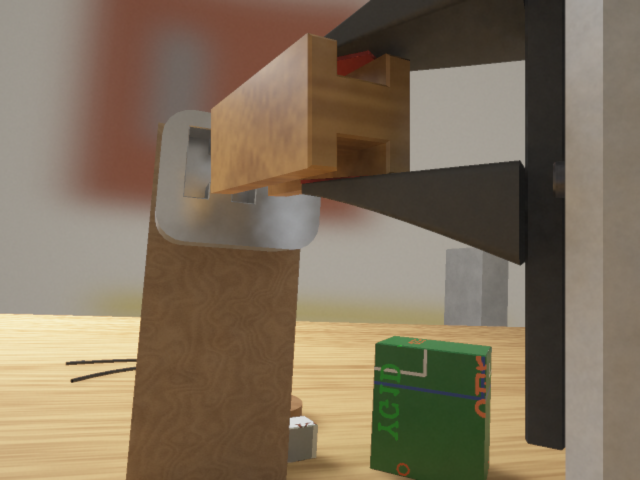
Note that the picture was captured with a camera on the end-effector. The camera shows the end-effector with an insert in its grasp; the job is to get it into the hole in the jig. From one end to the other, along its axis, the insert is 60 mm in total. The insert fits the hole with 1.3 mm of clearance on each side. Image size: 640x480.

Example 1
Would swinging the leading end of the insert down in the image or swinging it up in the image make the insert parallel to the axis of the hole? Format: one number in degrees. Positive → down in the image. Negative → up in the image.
+3
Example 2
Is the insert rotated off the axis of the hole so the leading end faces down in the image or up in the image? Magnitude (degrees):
3° up
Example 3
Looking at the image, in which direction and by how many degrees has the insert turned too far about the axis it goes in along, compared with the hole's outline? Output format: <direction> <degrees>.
counterclockwise 5
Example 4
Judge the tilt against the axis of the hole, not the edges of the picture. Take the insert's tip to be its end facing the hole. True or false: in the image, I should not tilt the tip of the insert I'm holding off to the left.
True
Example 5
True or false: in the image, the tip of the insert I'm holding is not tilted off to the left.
False
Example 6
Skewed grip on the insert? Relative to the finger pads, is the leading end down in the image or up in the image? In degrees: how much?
0°
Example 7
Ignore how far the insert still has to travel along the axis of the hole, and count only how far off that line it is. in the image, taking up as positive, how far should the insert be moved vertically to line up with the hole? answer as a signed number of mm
+5 mm
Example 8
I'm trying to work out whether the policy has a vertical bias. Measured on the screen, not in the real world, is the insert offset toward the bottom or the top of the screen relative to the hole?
Bottom
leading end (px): (249, 155)
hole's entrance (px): (222, 165)
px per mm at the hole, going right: 2.6
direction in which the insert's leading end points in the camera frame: [-0.51, 0.00, 0.86]
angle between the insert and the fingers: 31°
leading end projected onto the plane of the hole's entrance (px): (229, 179)
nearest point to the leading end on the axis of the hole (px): (241, 138)
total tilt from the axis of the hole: 11°
